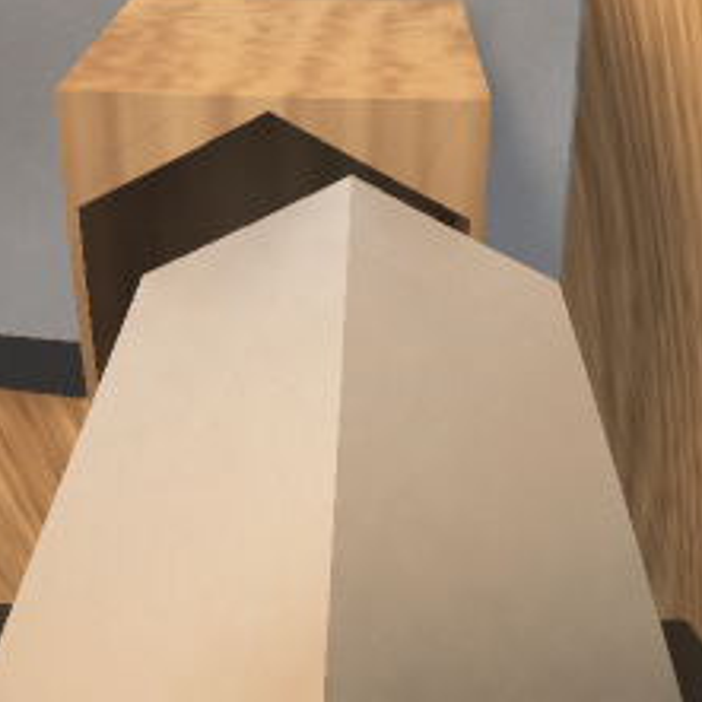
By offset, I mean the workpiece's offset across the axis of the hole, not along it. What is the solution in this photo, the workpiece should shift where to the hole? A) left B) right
A
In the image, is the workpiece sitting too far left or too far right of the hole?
Right
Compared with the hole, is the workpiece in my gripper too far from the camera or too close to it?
It's too far from the camera.
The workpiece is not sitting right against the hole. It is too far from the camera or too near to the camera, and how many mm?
Too far from the camera, by 2 mm.
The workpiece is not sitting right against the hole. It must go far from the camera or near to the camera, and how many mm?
Near to the camera, by 2 mm.
